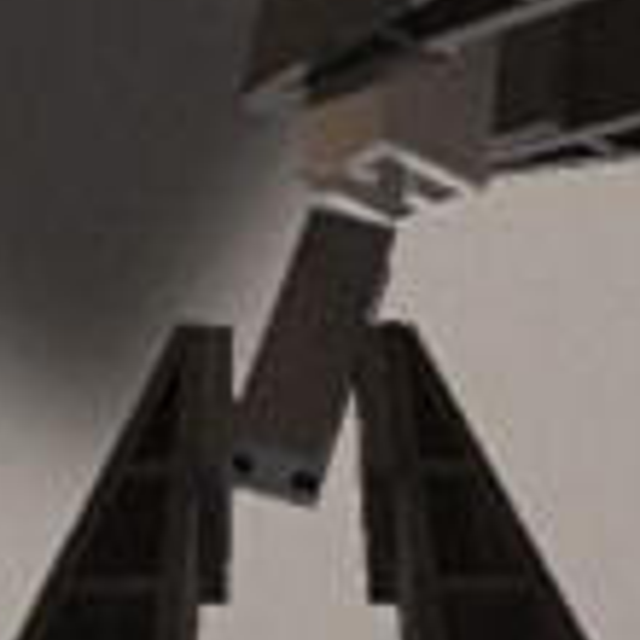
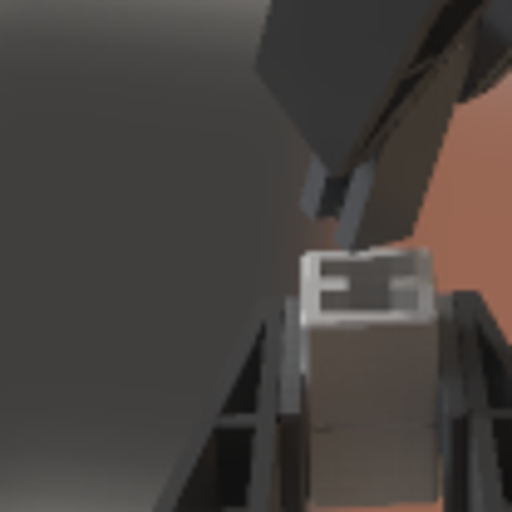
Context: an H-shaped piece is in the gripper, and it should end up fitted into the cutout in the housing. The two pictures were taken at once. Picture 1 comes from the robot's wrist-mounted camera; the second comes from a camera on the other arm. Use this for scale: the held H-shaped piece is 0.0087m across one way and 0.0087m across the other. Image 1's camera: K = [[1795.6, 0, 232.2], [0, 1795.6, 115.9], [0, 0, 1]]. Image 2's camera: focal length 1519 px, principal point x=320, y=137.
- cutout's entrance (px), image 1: x=390, y=189
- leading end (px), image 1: x=351, y=242
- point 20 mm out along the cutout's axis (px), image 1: x=371, y=384
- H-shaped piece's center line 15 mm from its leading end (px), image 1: x=308, y=364
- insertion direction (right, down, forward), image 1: [0.13, -0.87, 0.47]
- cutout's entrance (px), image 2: x=368, y=283
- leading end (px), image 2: x=355, y=222
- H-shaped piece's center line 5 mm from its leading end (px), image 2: x=367, y=183
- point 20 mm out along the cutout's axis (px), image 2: x=363, y=110
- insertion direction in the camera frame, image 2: [0.04, 0.88, 0.48]
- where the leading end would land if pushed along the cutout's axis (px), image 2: x=356, y=248
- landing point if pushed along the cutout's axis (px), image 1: x=354, y=213

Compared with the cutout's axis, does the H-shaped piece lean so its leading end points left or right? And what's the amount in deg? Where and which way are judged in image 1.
10.3 deg right

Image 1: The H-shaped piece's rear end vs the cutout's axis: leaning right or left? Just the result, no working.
left

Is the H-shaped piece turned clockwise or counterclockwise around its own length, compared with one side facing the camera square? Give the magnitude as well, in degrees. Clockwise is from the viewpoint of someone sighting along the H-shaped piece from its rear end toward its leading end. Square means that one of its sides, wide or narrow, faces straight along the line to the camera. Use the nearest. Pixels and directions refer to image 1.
Hard to tell from this view: somewhere between 2.0 deg counterclockwise and 33.0 deg counterclockwise. A closer look or another angle would help.

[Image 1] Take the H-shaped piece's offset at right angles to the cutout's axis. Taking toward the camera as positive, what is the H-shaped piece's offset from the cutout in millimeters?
-6.1 mm

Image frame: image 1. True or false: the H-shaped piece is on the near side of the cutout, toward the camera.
False

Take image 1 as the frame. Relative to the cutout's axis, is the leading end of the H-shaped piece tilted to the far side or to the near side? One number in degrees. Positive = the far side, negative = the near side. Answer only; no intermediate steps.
12.6

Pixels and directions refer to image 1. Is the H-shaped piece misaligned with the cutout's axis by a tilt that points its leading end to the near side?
no

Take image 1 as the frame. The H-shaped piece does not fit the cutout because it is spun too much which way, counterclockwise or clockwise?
counterclockwise

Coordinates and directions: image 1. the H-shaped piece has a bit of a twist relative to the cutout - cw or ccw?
ccw
